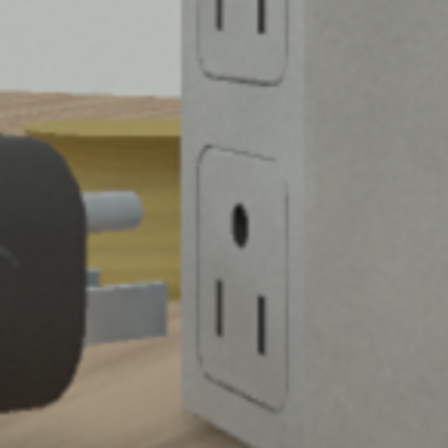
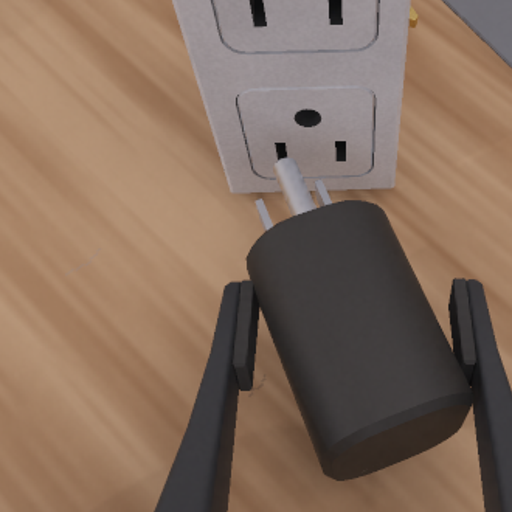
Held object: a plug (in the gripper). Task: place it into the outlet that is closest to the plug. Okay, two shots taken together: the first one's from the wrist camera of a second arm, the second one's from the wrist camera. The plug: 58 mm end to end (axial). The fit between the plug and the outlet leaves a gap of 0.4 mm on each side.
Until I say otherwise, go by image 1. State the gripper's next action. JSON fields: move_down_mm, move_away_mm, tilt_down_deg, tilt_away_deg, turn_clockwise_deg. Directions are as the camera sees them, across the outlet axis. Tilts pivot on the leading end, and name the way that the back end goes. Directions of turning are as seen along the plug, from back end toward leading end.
{"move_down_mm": 2.5, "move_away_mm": -4.3, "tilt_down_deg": -2, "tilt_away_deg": 19, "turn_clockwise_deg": 0}
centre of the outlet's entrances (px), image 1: (240, 274)
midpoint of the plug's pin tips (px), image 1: (131, 258)
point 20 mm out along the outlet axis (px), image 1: (85, 282)
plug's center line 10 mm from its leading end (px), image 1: (67, 264)
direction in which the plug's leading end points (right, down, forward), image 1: [0.80, 0.02, 0.60]
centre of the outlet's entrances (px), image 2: (309, 137)
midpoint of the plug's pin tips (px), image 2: (286, 182)
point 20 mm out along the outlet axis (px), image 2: (311, 220)
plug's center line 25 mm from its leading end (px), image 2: (331, 286)
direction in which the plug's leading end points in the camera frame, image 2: [-0.38, -0.86, 0.35]
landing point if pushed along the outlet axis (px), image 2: (286, 132)
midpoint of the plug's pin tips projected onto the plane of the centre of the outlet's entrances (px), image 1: (224, 254)
